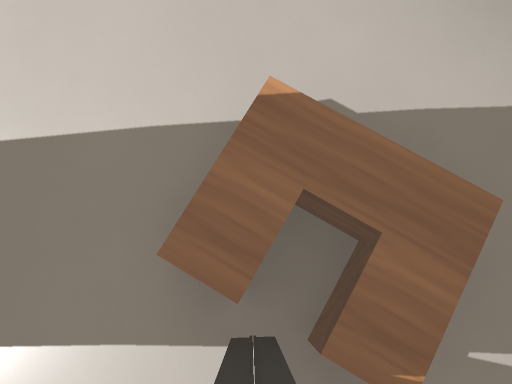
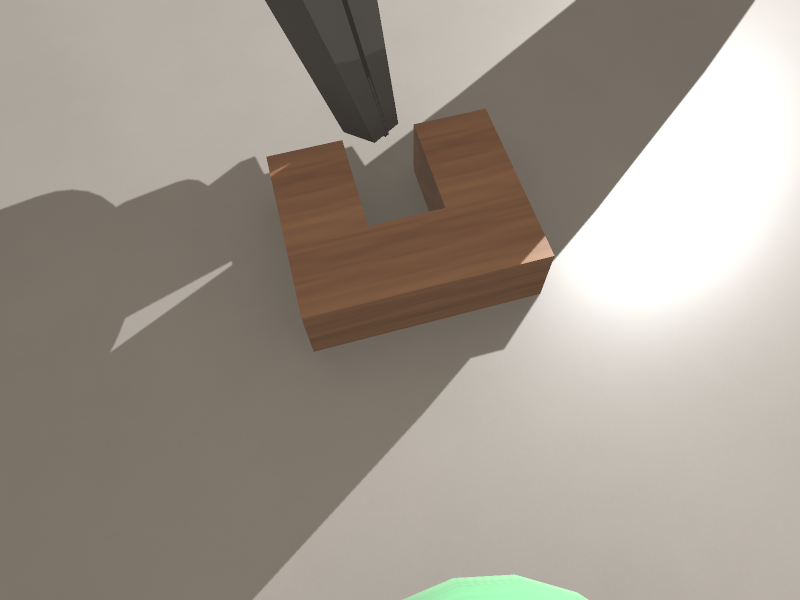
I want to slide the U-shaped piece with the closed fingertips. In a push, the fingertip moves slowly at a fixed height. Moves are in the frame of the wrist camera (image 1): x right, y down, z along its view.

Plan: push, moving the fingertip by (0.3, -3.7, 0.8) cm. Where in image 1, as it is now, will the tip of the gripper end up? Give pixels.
(263, 221)

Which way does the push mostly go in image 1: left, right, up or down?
up

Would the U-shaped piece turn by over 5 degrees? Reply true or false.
true
